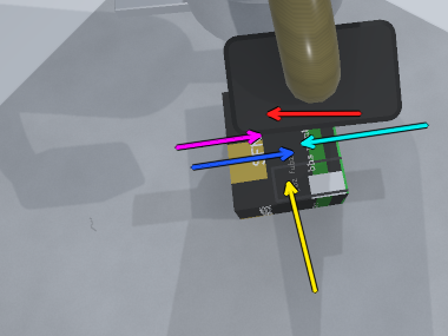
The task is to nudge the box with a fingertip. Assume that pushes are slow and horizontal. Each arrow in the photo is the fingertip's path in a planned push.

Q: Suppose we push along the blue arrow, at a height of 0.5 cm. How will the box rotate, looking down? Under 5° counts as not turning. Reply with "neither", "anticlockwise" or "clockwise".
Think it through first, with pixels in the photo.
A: The push goes from (193, 167) to (291, 152).
In the photo, it goes mostly right.
The center of mass is at (282, 148). Projected to the push's height, it's at (283, 153).
The push's line passes through the center of mass.
Pushing right, through the center of mass, slides it with almost no turn.
Answer: neither
